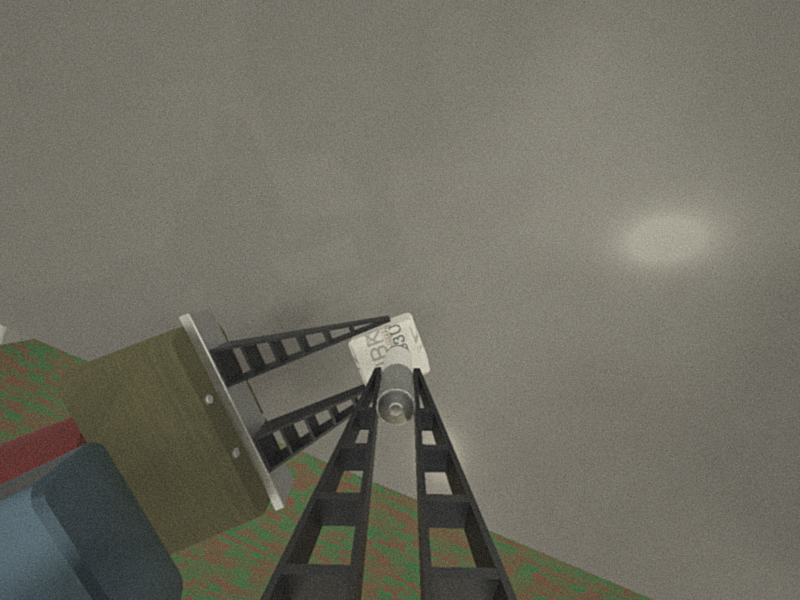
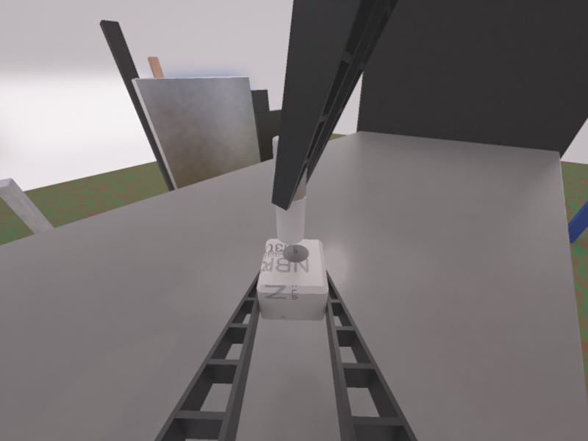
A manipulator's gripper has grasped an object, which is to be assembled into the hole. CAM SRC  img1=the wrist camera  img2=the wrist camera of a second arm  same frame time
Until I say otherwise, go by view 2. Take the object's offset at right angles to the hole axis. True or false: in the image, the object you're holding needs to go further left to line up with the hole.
False
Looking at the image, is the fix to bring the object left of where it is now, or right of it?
The fix is to bring it right.
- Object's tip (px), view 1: [398, 358]
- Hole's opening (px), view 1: [398, 357]
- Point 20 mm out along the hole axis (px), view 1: [397, 371]
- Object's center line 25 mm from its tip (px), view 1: [397, 378]
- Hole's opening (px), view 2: [295, 252]
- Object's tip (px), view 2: [290, 236]
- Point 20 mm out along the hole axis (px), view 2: [296, 223]
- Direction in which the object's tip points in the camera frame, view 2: [-0.01, 0.83, 0.55]
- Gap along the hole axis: 0.0107 m
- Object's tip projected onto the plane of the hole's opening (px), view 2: [290, 251]
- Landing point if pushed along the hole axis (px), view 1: [398, 352]
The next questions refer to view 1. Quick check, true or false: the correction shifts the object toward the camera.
False
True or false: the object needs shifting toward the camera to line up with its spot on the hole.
False
